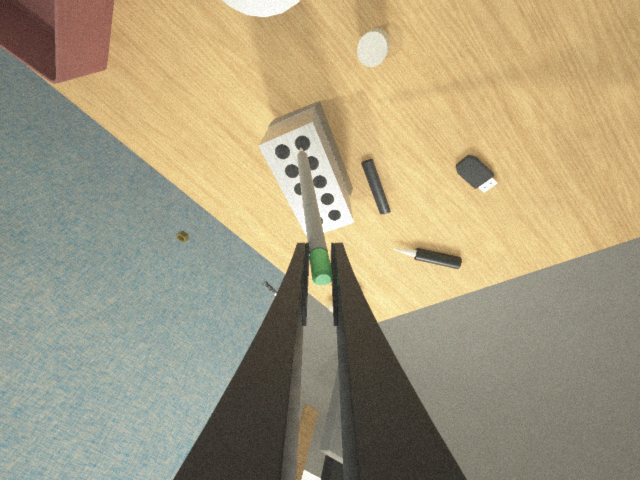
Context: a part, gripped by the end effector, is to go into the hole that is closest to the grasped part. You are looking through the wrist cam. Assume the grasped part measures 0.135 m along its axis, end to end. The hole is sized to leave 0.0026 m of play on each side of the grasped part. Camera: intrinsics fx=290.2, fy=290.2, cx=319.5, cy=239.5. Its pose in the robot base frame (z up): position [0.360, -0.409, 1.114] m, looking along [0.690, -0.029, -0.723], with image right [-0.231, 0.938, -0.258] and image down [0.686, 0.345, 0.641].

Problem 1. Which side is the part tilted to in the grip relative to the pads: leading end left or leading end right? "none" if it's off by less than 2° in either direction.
Left
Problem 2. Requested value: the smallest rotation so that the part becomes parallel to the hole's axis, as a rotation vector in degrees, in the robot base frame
[6, 2, 1]
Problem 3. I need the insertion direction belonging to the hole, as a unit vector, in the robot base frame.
[0.16, -0.21, -0.96]
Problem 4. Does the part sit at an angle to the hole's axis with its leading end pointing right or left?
Left
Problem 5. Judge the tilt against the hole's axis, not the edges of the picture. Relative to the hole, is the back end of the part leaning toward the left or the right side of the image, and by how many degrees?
Toward the right side, 6.6 degrees
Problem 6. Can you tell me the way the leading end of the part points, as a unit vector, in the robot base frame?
[0.19, -0.32, -0.93]
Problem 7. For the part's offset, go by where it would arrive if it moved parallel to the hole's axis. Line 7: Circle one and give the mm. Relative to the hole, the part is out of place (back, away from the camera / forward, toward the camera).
Forward, toward the camera, 4 mm
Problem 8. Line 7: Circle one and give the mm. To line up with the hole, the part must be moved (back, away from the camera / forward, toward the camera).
Back, away from the camera, 4 mm
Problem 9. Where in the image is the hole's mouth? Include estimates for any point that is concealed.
(302, 143)
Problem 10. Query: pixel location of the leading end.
(300, 148)
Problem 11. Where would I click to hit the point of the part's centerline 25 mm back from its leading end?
(302, 160)
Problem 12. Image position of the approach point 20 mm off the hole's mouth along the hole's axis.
(300, 152)
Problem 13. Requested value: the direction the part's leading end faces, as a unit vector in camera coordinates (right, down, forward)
[-0.11, -0.58, 0.81]
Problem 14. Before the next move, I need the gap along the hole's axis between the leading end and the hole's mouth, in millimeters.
22 mm
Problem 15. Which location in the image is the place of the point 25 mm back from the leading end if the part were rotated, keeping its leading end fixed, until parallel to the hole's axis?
(298, 160)
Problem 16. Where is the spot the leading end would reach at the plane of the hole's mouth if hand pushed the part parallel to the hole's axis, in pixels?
(302, 138)
